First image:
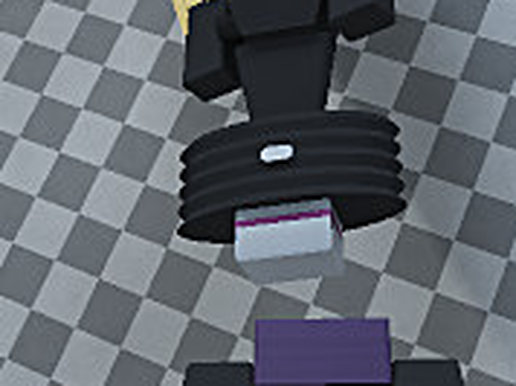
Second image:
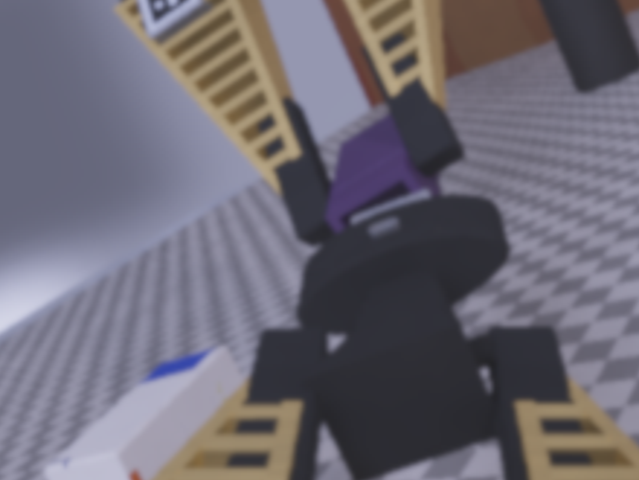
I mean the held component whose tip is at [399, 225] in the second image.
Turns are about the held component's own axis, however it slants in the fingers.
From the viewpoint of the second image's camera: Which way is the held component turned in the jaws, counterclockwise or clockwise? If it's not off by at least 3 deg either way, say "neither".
Counterclockwise
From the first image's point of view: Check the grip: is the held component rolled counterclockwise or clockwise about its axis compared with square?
Clockwise
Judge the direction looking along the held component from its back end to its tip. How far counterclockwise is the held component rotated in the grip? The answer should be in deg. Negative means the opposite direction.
21
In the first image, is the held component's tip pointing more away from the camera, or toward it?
Toward
